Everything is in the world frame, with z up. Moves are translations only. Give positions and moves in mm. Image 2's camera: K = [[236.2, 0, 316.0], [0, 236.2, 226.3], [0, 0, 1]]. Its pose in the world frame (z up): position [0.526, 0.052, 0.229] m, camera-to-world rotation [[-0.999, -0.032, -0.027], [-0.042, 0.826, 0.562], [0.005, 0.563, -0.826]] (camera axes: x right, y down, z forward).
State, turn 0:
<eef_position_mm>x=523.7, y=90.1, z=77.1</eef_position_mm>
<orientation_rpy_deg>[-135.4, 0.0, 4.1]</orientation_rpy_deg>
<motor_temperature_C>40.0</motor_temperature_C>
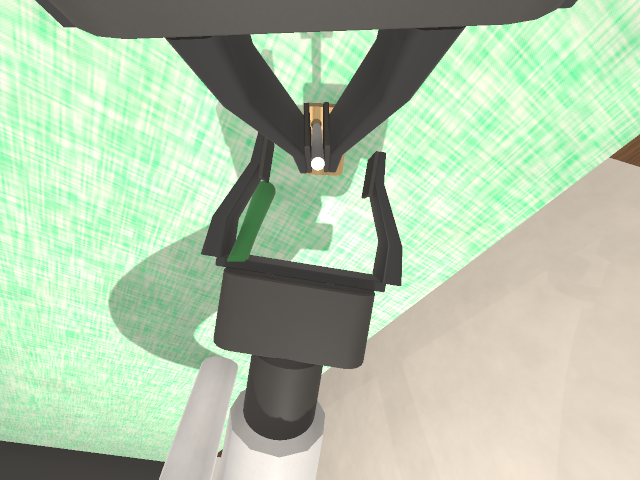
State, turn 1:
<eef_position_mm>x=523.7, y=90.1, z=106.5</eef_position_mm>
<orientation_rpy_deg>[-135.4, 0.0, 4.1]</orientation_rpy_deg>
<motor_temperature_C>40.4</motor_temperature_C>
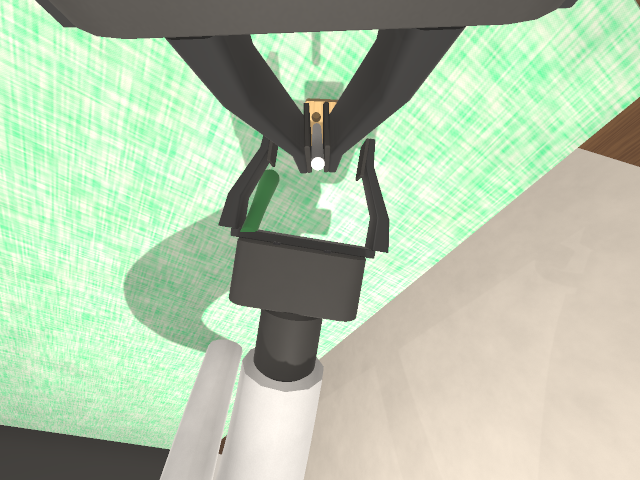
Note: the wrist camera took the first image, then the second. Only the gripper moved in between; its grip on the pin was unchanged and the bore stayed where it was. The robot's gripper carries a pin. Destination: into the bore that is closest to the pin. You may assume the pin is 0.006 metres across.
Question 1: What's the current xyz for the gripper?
x=523.7, y=90.1, z=106.5
